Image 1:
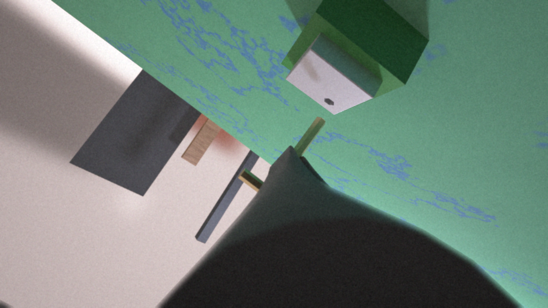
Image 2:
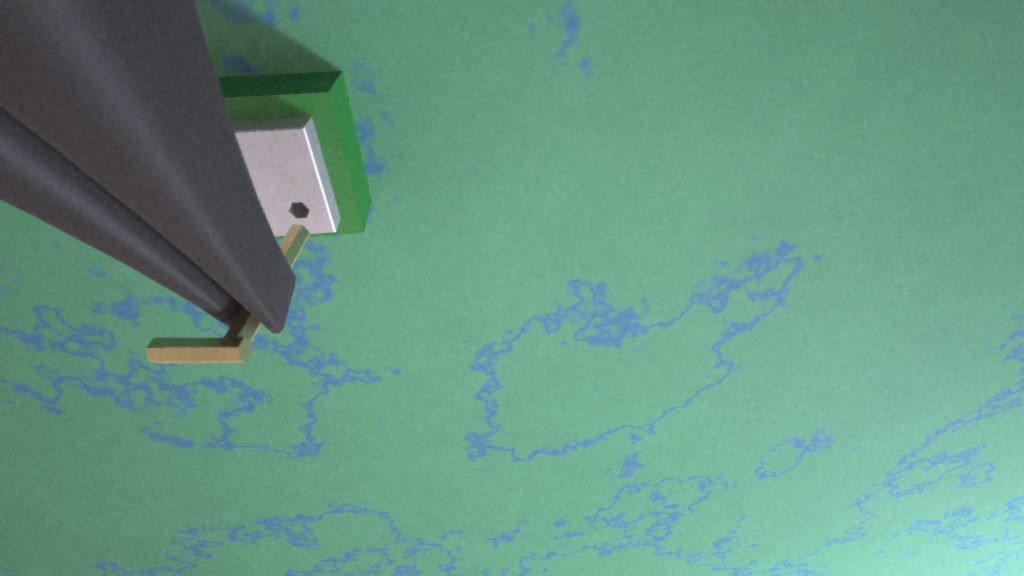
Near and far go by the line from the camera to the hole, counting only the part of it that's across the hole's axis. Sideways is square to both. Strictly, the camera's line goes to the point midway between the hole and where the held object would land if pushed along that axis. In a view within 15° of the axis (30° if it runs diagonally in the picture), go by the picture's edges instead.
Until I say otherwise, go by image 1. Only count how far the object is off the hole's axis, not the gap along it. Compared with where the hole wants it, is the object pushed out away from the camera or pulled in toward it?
Pushed out
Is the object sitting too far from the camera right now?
Yes
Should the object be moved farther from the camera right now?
No
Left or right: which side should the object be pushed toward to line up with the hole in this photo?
left
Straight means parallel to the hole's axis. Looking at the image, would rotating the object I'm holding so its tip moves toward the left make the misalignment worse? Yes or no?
No
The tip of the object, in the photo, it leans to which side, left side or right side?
right
